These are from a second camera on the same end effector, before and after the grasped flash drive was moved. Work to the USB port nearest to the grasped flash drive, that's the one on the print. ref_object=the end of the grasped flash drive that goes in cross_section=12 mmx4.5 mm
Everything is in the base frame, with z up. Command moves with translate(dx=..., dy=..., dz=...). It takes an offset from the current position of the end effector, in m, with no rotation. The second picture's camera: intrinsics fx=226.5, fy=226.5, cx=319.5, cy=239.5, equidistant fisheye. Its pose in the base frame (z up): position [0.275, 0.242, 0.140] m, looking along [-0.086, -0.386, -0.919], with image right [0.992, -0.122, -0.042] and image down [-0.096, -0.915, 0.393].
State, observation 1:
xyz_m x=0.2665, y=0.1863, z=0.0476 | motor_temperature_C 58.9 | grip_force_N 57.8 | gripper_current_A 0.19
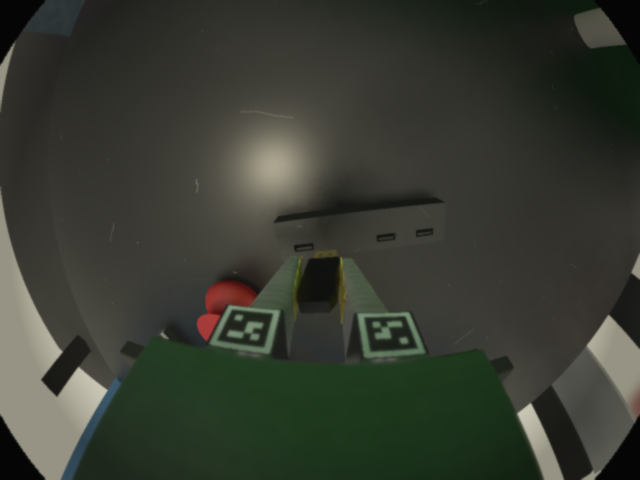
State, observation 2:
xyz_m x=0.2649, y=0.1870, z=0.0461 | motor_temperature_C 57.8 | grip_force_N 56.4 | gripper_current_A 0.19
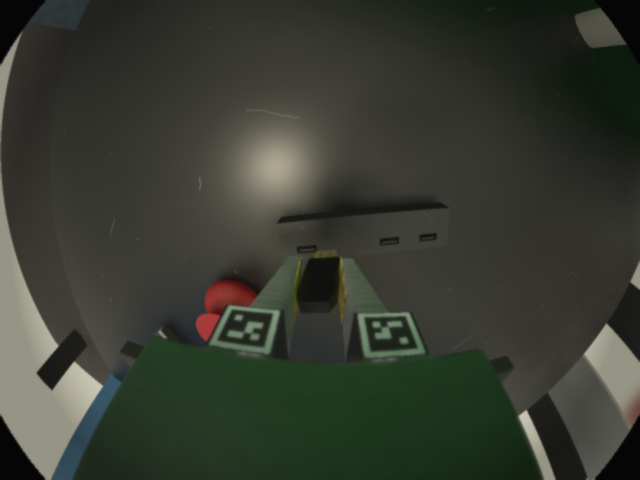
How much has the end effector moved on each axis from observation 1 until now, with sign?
x=-0.0016, y=0.0007, z=-0.0015

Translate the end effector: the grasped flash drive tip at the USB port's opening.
translate(dx=-0.0128, dy=-0.0011, dz=-0.0112)
